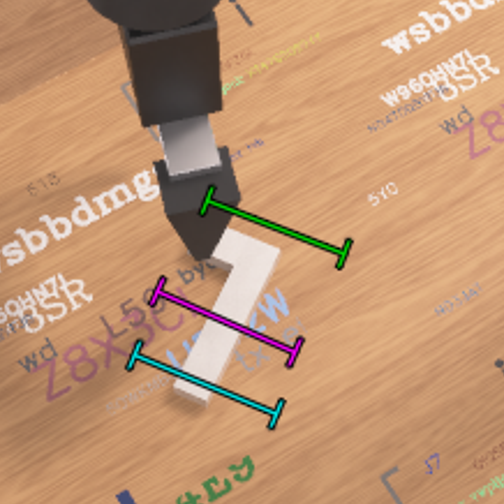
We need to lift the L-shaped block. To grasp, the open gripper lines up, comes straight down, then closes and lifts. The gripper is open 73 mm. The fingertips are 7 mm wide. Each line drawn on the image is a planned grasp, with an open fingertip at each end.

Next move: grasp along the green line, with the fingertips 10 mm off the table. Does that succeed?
No
